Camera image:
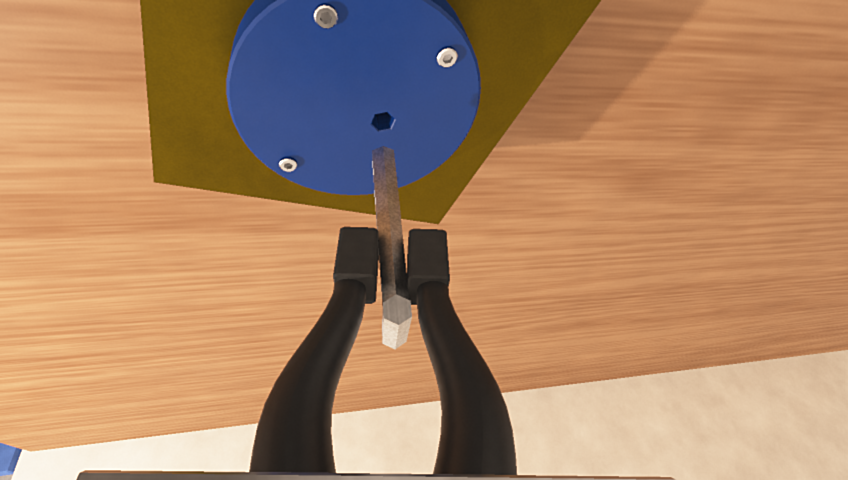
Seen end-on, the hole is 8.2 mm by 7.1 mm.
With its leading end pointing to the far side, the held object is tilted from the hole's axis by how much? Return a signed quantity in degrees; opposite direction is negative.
-6
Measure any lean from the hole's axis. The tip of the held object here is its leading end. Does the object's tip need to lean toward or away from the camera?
It needs to lean away from the camera.
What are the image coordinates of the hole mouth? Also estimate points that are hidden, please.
(383, 122)
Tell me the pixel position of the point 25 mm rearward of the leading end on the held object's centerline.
(388, 222)
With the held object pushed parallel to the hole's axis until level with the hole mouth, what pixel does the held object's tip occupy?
(376, 115)
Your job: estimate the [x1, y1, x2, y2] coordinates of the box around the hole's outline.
[371, 112, 394, 130]
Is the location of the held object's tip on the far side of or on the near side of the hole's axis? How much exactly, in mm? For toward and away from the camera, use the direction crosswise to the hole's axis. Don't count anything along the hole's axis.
2.9 mm to the near side
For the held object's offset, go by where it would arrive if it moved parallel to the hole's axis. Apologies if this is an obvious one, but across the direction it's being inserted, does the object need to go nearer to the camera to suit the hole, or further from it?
further
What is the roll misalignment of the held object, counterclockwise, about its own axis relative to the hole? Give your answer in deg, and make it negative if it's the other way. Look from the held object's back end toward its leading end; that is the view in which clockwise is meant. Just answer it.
20
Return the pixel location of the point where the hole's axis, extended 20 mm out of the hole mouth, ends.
(390, 163)
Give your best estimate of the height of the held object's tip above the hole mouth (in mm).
18.3
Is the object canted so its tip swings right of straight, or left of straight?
Right
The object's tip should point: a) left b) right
a
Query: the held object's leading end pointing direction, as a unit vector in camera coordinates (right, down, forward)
[-0.10, -0.86, 0.50]
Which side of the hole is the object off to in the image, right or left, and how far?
Left, 1.7 mm
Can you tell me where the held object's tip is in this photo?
(382, 153)
